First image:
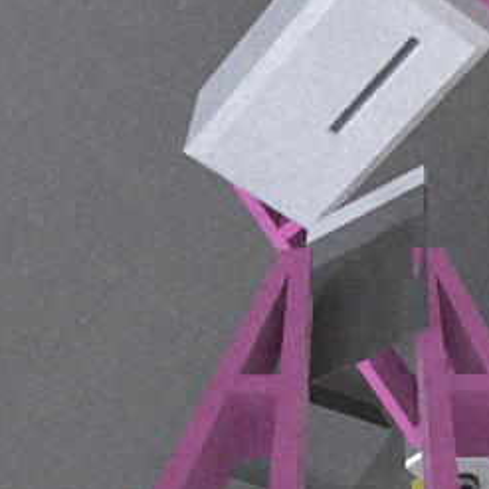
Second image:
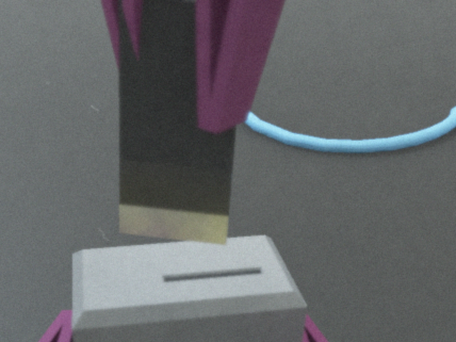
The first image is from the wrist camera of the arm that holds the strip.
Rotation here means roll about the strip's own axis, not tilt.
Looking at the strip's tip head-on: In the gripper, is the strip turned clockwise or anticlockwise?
clockwise
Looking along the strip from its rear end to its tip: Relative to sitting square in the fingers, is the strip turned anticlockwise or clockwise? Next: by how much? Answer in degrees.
anticlockwise, 32 deg
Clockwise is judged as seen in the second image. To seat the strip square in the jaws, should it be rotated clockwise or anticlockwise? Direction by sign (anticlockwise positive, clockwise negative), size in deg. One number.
-32
